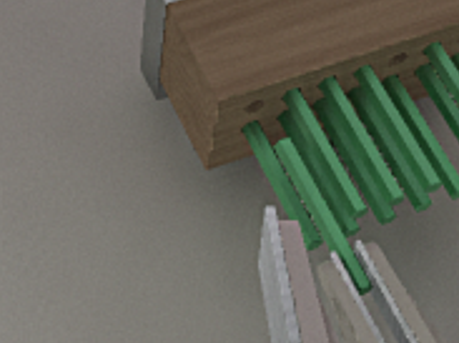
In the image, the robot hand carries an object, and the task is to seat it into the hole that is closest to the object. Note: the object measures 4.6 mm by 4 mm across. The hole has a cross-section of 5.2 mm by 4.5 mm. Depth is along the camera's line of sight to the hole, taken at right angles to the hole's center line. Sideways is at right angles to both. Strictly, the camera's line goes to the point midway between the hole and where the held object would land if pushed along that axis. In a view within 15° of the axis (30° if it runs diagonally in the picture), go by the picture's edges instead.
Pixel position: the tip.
[282, 143]
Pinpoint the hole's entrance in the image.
[255, 106]
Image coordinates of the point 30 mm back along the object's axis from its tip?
[344, 256]
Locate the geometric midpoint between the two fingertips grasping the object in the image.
[344, 256]
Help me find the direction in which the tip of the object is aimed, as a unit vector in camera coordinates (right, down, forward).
[-0.36, -0.82, 0.44]
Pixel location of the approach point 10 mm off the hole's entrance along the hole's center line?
[274, 141]
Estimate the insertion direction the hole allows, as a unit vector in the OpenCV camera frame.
[-0.36, -0.82, 0.44]
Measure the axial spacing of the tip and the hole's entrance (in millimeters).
11.7 mm
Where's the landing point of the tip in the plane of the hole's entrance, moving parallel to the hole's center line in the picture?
[259, 101]
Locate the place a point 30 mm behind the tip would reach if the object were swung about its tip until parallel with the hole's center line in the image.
[344, 256]
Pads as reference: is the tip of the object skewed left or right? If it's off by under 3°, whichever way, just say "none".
none
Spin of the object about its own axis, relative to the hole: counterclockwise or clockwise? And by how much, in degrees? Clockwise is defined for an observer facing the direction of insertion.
Can't tell exactly from this view: somewhere between 17° clockwise and 38° counterclockwise. A closer look or another angle would help.
